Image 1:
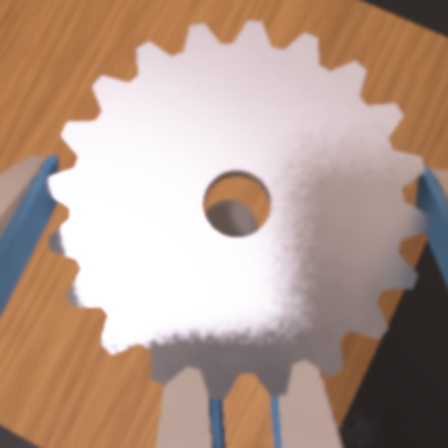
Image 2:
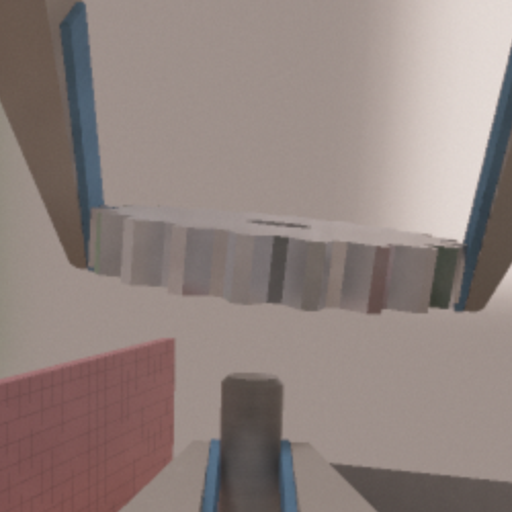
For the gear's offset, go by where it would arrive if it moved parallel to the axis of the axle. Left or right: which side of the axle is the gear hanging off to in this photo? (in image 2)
right

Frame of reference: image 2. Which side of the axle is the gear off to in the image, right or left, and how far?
Right, 2.5 mm

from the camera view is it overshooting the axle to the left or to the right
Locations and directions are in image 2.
to the right

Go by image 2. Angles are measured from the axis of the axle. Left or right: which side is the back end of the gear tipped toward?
Right

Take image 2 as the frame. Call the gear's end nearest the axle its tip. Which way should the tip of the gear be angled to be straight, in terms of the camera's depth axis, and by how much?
Toward the camera, 4°
